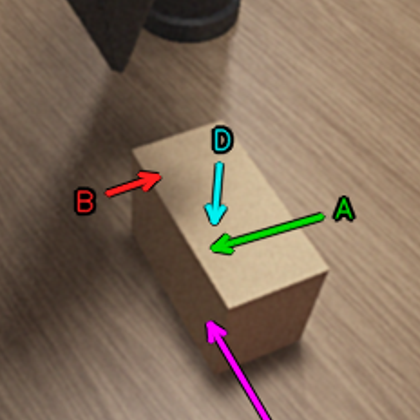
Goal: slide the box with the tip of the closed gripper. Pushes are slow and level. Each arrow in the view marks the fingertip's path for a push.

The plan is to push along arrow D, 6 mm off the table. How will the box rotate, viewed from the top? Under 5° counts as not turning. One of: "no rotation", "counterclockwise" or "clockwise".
counterclockwise
